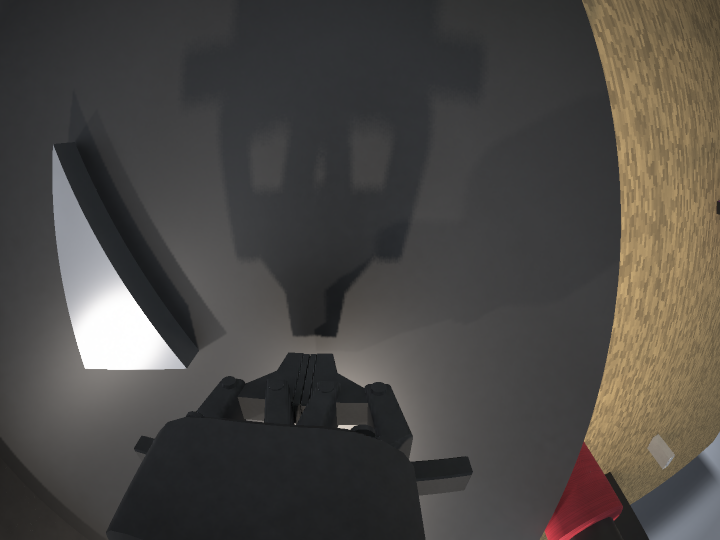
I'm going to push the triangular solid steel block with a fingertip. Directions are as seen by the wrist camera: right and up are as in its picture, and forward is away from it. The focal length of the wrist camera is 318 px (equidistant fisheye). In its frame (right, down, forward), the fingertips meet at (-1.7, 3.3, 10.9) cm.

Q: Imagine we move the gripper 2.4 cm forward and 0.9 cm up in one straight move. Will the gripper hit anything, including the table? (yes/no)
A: yes

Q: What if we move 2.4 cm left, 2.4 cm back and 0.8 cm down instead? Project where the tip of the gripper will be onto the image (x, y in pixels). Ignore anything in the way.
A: (224, 405)

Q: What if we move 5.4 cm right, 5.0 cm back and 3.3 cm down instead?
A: (500, 525)

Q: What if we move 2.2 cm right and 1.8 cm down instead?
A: (373, 410)

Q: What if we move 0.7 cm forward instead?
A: (313, 359)
